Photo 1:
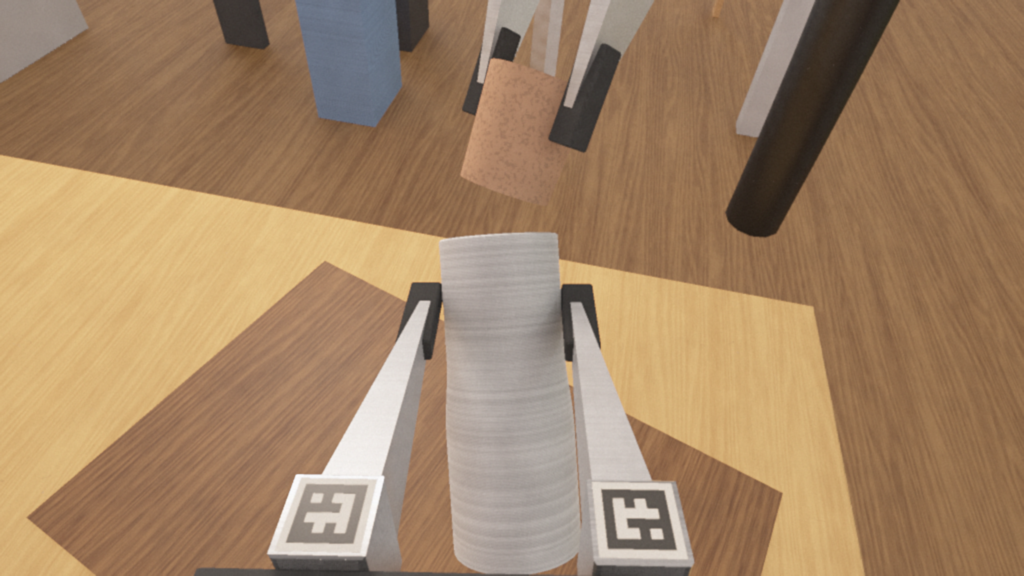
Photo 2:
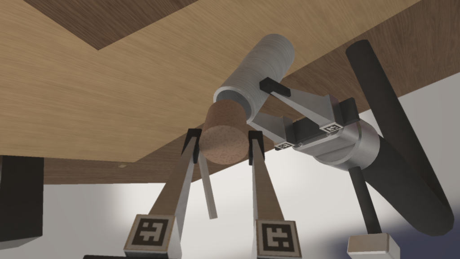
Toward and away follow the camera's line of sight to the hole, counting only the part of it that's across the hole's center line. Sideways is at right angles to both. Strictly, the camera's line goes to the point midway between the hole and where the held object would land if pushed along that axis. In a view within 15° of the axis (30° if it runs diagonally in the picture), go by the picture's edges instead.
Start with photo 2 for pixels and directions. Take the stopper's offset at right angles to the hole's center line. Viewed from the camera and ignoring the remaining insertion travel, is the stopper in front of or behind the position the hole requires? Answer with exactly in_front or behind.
in_front
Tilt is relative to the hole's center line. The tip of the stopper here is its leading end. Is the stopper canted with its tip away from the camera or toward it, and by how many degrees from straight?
Tip away from the camera, 20°
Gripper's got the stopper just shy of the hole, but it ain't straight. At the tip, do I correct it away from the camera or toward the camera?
Toward
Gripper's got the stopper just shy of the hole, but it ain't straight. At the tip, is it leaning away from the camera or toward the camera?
Away
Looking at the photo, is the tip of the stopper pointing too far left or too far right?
It's pointing too far left.
